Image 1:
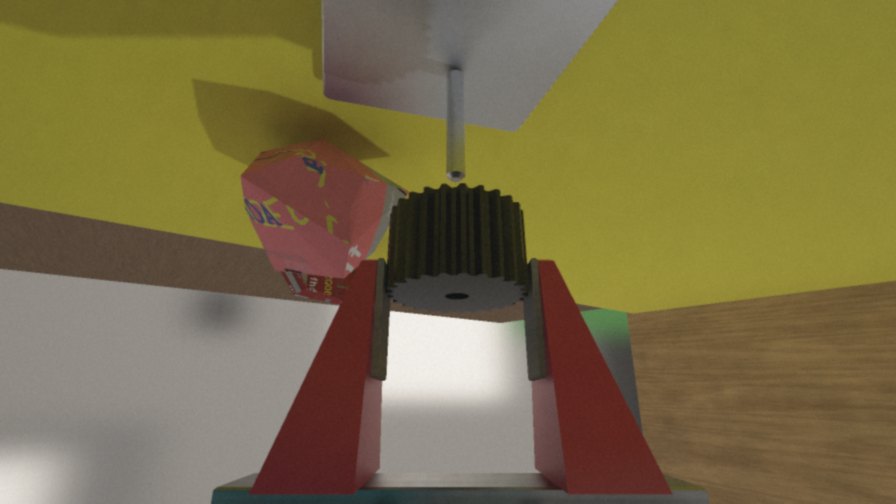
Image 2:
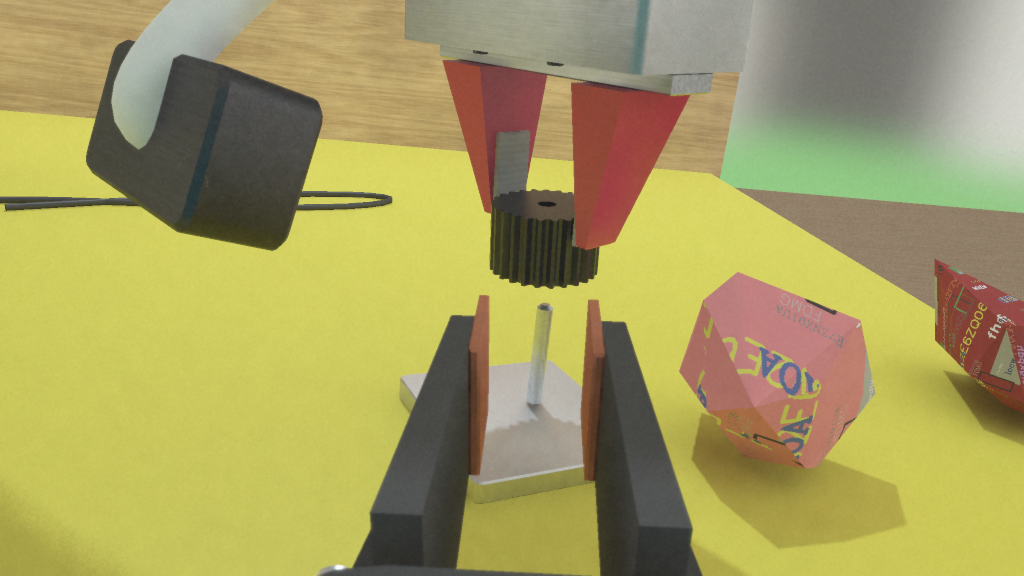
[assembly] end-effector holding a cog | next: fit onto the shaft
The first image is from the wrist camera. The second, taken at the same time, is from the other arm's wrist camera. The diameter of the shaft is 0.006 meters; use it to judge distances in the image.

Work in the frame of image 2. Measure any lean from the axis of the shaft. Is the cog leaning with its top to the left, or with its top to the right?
Top to the left
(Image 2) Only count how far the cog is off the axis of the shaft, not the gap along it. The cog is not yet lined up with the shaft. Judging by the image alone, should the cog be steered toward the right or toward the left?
Toward the right
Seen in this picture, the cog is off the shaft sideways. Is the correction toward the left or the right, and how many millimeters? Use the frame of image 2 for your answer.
Toward the right, 2.4 mm
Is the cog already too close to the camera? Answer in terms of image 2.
Yes
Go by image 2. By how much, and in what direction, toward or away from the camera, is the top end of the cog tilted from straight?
4° toward the camera
